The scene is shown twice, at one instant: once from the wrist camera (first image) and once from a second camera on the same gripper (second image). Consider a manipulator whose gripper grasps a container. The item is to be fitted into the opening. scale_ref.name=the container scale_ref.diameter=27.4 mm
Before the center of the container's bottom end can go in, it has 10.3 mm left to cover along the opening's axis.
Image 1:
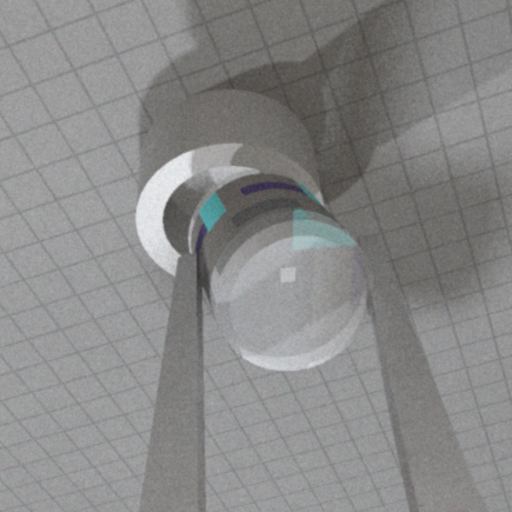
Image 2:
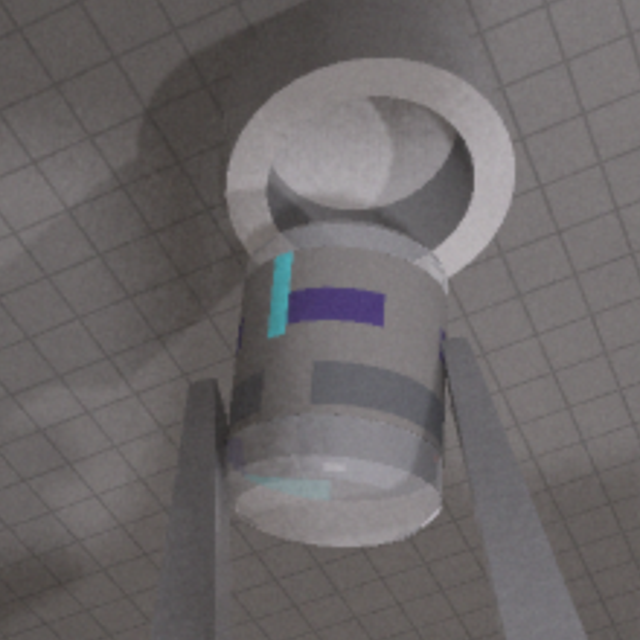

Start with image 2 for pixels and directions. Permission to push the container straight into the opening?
Not yet. Tilt the container's tail end 11° to the right and 20° nearer to the camera, pivoting on its leading end. Shift the container 4.9 mm to the right and 5.2 mm nearer to the camera. Then guide it straight in.
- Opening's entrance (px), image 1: (230, 221)
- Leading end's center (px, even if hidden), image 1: (254, 231)
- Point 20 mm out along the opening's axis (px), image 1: (234, 285)
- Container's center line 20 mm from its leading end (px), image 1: (277, 267)
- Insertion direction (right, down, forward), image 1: [-0.05, -0.65, 0.76]
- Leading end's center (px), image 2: (347, 267)
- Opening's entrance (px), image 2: (370, 189)
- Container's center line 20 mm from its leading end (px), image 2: (337, 399)
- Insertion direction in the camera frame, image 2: [-0.05, -0.65, 0.76]
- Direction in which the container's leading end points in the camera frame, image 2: [0.08, -0.88, 0.47]
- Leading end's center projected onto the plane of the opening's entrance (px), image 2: (340, 224)
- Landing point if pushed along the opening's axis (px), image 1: (251, 200)
